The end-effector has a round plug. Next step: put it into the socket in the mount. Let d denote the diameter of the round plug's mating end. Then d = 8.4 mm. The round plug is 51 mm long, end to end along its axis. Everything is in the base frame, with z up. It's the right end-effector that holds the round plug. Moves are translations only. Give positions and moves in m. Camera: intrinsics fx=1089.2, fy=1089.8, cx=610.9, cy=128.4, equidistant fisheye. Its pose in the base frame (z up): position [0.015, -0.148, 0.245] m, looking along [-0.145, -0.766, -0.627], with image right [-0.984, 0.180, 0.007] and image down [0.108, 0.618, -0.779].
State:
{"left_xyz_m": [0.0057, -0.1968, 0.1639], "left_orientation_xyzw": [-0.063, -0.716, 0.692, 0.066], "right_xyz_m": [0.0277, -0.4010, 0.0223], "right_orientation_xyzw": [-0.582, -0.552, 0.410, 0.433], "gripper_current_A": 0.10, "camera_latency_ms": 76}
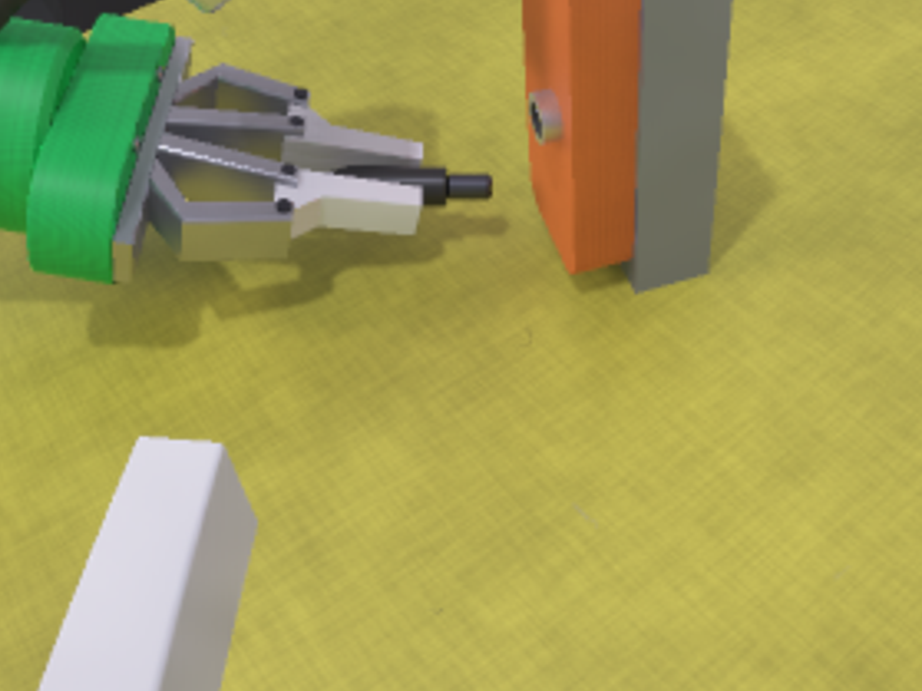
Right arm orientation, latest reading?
[-0.582, -0.552, 0.410, 0.433]
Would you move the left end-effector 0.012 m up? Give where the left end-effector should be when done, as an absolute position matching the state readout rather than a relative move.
[0.0057, -0.1968, 0.1759]
